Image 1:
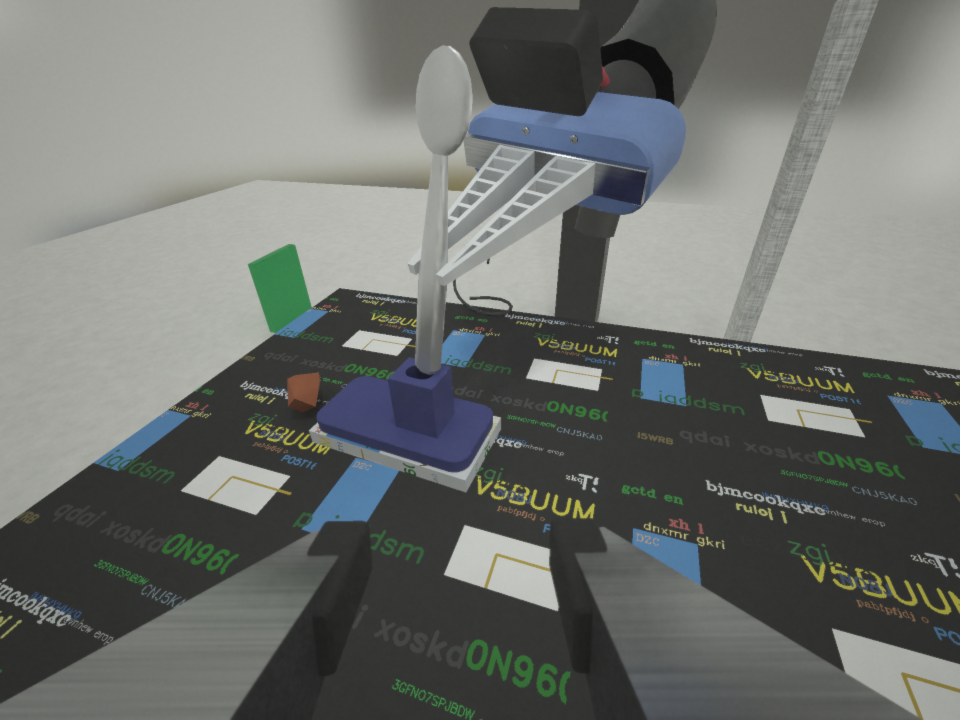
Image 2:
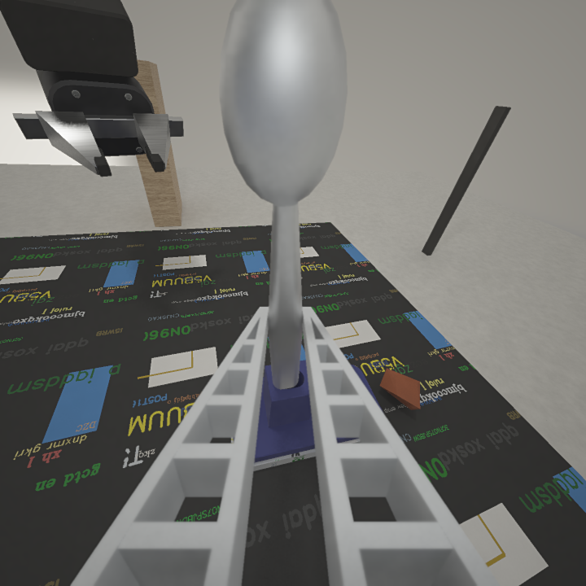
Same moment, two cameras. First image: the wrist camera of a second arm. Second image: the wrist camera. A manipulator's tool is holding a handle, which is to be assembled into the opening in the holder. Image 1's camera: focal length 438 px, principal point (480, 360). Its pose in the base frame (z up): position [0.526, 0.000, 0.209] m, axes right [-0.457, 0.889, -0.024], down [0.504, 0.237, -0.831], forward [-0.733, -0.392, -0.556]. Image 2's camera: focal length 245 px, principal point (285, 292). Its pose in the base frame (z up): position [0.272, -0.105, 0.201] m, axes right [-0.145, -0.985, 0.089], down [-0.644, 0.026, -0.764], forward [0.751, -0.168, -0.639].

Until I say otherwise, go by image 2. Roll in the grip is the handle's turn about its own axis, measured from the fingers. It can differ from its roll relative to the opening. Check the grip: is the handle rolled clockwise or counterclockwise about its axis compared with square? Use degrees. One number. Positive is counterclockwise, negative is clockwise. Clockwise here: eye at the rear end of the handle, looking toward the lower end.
10
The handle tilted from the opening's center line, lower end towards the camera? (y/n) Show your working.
If it were straight, the handle would be seen about 30° from end-on
It's seen about 24° from end-on
Its rear end leans 30 - 24 = 6° towards the camera, so its lower end points away from the camera
Final answer: no
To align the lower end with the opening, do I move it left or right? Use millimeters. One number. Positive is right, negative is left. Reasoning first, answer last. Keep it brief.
Lower end at (285, 382), opening at (290, 378)
Gap along the axis ≈ 0.7 mm
Pushed straight in, it lands at (285, 383)
Its miss has a component of 4.6 px left
Scale that way ≈ 1.57 px/mm
Offset = 4.6 / 1.57 = 2.9 mm
Final answer: 2.9
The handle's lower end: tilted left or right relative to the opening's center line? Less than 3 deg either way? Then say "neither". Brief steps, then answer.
Lower end at (285, 382)
50 mm back along its center line: (285, 338)
If it were straight, that would be at (294, 329)
The difference has a component of 7.0 px left
At about 2.04 px/mm, that's 7.0 / 2.04 = 3.4 mm
Its rear end leans asin(3.4 / 50) = 4° that way, so its lower end points right
Final answer: right
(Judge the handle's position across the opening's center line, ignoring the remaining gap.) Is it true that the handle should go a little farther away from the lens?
Yes
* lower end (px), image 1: (427, 370)
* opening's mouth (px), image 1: (419, 372)
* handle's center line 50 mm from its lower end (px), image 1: (432, 293)
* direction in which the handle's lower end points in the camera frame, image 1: [-0.11, 0.85, 0.52]
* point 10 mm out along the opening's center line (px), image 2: (292, 370)
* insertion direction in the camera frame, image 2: [-0.09, 0.76, 0.64]
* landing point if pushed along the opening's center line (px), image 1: (427, 371)
